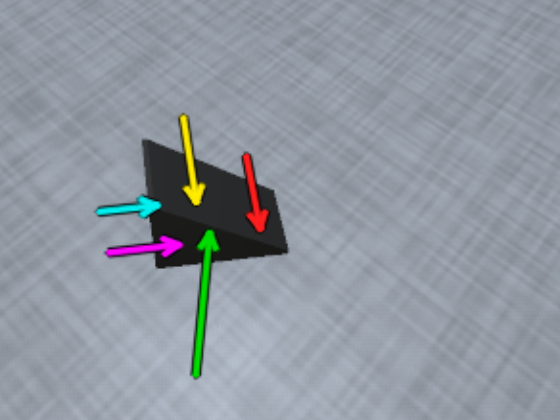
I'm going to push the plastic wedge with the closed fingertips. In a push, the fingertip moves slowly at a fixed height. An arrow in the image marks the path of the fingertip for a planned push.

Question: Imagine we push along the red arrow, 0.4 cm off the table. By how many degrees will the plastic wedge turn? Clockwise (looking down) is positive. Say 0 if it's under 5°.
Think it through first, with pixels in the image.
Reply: The push goes from (246, 156) to (260, 228).
In the image, it goes mostly down.
The center of mass is at (198, 212). Projected to the push's height, it's at (198, 227).
The push's line passes right of the center of mass.
Pushing down, right of the center of mass, turns it clockwise.
Answer: 42
